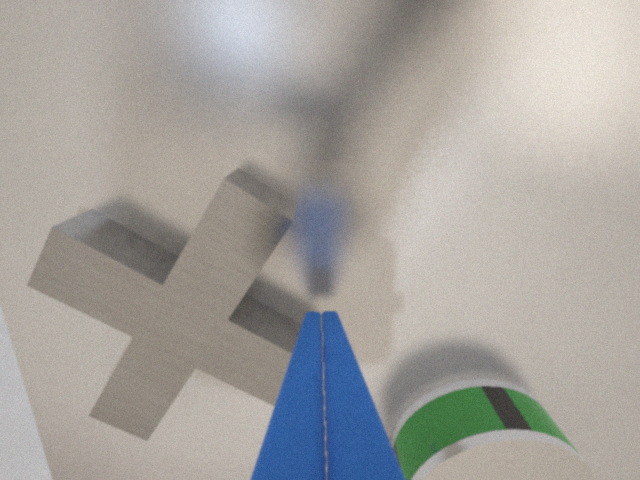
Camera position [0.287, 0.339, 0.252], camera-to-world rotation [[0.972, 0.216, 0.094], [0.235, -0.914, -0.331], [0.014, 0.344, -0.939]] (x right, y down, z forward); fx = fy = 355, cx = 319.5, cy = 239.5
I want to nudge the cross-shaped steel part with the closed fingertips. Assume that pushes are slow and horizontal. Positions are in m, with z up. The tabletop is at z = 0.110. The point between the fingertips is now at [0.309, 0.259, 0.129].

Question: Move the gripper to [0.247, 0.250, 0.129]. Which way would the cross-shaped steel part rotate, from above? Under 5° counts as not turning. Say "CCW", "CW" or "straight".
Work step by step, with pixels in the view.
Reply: The push goes from [321, 327] to [165, 316].
In the view, it goes mostly left.
The center of mass is at [190, 312]. Projected to the push's height, it's at [184, 321].
The push's line passes through the center of mass.
Pushing left, through the center of mass, slides it with almost no turn.
Answer: straight

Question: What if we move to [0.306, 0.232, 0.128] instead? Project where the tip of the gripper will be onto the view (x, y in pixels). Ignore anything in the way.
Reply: [299, 375]
